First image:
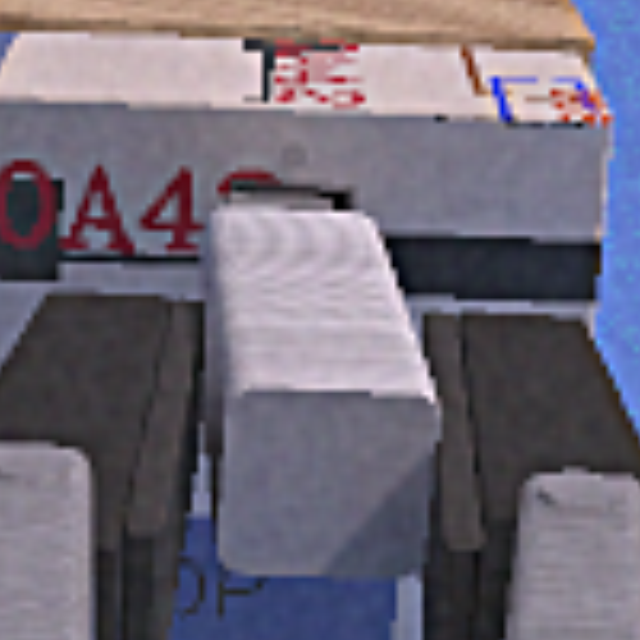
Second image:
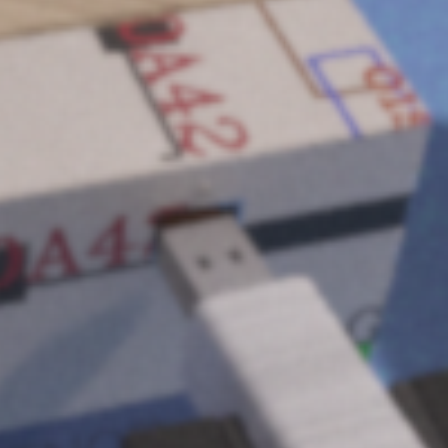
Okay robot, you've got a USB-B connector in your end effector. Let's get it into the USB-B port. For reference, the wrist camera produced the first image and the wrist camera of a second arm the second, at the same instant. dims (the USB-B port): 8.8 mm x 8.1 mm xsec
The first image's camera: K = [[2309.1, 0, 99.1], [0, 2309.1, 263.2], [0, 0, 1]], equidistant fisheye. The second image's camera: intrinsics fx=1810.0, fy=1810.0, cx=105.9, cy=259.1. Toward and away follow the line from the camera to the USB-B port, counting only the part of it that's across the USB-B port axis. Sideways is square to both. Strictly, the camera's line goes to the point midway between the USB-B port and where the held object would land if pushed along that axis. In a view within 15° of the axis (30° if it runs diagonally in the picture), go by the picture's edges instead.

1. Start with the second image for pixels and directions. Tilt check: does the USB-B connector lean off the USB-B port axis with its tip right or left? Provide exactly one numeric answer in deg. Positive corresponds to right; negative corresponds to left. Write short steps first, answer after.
Tip at [191, 248]
20 mm back along its center line: [278, 385]
If it were straight, that would be at [264, 389]
The difference has a component of 14.0 px right
At about 10.39 px/mm, that's 14.0 / 10.39 = 1.3 mm
Its rear end leans asin(1.3 / 20) = 4° that way, so its tip points left
So: -4

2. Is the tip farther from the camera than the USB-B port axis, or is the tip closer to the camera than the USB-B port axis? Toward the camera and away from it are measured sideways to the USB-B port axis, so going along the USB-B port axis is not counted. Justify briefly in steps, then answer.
The second image: tip at [191, 248], USB-B port at [196, 237]
The first image: tip at [275, 238], USB-B port at [290, 237]
Let g be the gap along the axis, d the offset away from the second image's camera, and s the offset to the right in the second image
s ≈ -0.9 mm
In the second image it looks 0.7 mm out along the axis: 0.76 g + 0.65 d = 0.7
In the first image it looks 0.1 mm out along the axis: 0.3 g + 0.88 d - 0.37 s = 0.1
Solving: g = 1.6 mm, d = -0.8 mm
So: closer

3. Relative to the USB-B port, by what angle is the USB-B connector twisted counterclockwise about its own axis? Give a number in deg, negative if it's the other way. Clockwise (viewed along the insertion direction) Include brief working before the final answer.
Across its tip, its midline runs from [156, 256] to [226, 240]
Matched to the USB-B port, that would run from [156, 256] to [226, 239]
So it's rolled about 2° clockwise
So: -2

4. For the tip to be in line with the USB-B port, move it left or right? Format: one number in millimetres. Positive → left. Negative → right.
-0.9

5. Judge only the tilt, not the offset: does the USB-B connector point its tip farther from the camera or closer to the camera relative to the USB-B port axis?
closer

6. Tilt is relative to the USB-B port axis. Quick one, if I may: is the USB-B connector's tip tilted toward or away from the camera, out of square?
Toward

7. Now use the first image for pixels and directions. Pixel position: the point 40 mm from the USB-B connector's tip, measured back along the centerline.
[316, 430]

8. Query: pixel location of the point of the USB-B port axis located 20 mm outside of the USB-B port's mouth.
[289, 321]

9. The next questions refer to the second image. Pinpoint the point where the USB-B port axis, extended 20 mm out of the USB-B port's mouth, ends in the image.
[268, 376]

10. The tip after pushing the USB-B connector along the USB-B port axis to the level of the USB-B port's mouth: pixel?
[185, 237]

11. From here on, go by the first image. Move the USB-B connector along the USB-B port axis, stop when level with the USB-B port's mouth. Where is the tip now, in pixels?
[276, 231]
